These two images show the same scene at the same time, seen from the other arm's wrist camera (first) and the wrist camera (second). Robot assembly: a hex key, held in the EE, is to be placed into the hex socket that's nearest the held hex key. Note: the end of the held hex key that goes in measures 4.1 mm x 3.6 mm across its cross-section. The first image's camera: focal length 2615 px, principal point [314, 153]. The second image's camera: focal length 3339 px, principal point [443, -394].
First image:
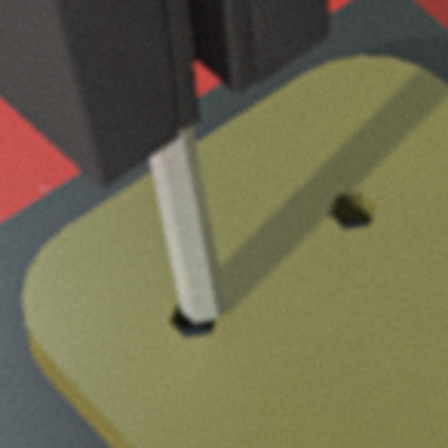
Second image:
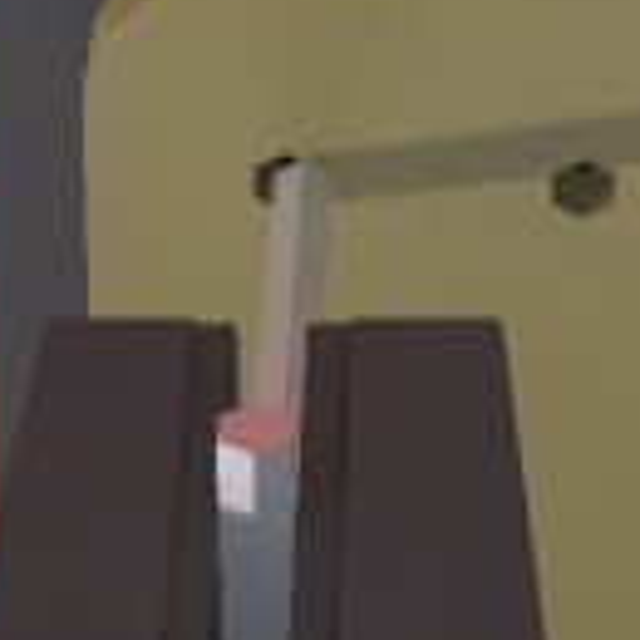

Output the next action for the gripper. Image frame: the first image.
Swing the hex key's rear end 4° right and 6° to the near side, pivoting on its tip. Move the hex key 1 mm left and 1 mm to the near side. Then push it straight in.
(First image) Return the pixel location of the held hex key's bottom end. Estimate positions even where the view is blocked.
[203, 307]
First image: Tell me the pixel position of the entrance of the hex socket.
[194, 317]
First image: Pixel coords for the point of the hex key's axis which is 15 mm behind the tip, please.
[181, 193]
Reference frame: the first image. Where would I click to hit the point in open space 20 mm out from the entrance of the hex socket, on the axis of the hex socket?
[183, 180]
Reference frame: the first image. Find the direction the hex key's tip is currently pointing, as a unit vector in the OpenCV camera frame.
[0.10, 0.70, 0.71]
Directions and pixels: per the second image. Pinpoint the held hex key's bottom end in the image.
[304, 185]
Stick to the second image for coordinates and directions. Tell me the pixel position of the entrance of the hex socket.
[285, 182]
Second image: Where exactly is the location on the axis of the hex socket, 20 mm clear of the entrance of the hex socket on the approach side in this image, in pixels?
[270, 406]
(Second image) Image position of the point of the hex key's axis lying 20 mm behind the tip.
[288, 374]
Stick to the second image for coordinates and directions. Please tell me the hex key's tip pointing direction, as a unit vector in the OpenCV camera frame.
[0.01, -0.38, 0.92]
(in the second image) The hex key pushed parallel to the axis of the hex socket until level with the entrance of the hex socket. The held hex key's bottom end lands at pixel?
[304, 181]
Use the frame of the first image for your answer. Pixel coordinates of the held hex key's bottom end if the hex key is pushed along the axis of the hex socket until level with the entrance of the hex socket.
[204, 309]
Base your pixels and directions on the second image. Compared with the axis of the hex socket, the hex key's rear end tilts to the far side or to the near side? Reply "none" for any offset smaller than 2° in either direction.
Near side
